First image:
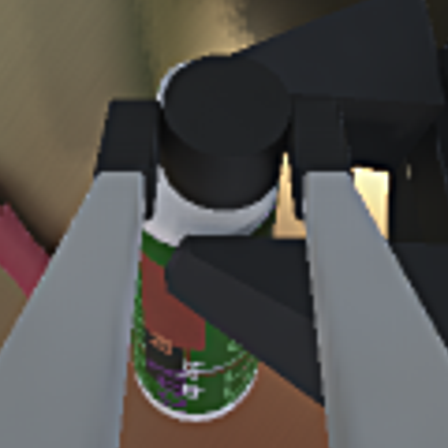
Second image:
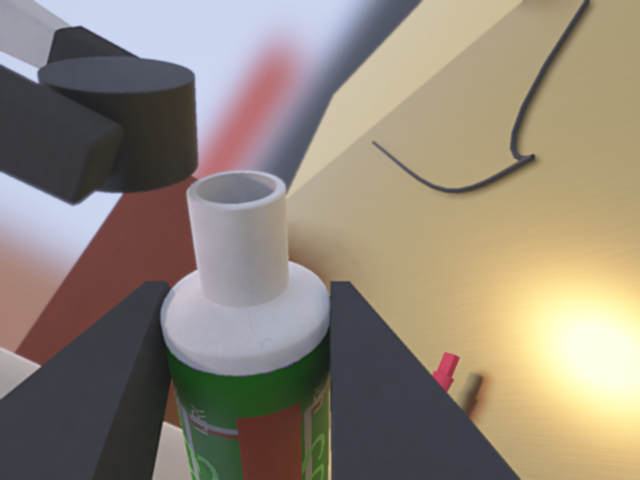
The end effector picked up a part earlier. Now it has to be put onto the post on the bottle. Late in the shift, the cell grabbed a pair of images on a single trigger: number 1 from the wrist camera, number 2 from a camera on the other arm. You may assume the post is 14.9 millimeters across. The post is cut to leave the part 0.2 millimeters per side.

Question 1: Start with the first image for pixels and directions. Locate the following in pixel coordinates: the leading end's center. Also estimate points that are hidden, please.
[221, 157]

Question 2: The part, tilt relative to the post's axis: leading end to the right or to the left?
left

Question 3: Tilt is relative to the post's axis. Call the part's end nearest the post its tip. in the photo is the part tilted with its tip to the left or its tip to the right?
left

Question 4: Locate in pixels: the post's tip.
[202, 94]

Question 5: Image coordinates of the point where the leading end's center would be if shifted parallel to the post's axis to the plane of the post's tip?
[220, 173]

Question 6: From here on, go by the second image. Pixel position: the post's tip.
[236, 187]

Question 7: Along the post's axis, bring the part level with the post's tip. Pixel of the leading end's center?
[136, 193]

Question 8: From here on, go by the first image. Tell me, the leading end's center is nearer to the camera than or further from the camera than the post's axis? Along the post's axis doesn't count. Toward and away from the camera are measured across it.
nearer

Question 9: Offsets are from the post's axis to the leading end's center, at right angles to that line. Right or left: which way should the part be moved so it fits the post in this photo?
left

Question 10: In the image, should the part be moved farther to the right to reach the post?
No

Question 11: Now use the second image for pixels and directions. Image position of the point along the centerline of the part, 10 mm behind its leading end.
[122, 94]

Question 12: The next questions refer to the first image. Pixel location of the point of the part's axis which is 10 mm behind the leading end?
[225, 115]

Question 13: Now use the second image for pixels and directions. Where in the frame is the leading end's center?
[130, 165]

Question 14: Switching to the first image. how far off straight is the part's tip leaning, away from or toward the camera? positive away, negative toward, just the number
-5.5°

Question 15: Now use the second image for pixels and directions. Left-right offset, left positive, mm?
14.5 mm

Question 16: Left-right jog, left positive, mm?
-14.5 mm
